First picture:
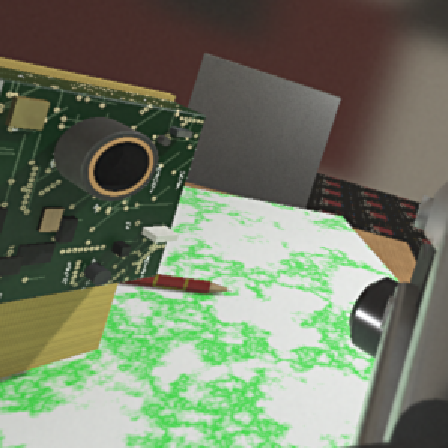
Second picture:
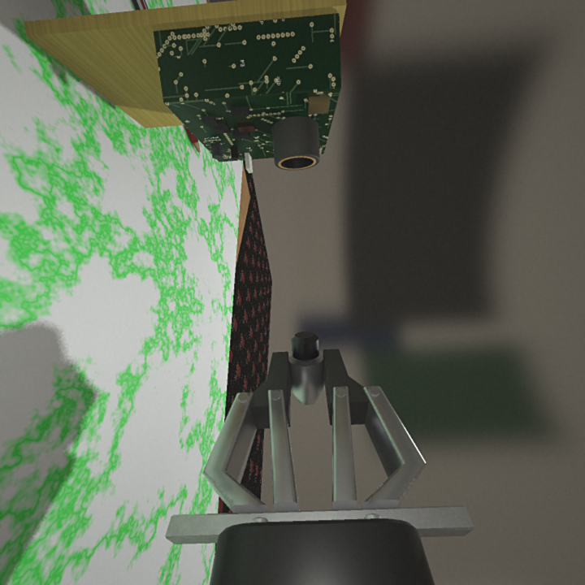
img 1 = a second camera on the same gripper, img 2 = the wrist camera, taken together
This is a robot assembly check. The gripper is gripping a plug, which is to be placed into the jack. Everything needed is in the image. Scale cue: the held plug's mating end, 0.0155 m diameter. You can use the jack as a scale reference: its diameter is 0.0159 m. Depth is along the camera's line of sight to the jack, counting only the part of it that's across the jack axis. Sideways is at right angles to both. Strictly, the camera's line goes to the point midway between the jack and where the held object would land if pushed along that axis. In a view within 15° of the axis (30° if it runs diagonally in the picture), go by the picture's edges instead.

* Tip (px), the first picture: (364, 305)
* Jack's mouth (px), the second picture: (297, 163)

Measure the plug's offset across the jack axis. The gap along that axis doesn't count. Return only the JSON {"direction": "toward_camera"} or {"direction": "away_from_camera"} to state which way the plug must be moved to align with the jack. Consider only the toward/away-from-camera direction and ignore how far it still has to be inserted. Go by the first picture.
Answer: {"direction": "toward_camera"}

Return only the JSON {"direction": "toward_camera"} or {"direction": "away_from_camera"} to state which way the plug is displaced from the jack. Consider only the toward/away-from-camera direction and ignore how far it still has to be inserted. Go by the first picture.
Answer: {"direction": "away_from_camera"}
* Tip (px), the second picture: (304, 334)
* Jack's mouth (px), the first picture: (122, 166)
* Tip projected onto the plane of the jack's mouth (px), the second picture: (294, 165)
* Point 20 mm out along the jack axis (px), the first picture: (163, 190)
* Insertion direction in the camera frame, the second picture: [-0.07, -0.98, -0.18]
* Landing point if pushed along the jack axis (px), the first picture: (132, 172)
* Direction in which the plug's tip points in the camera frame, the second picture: [-0.07, -0.98, -0.18]

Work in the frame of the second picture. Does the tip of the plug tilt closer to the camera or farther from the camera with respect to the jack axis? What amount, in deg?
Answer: 0 deg

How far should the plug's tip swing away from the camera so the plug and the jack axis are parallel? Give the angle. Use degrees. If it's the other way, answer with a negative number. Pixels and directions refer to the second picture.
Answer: 0
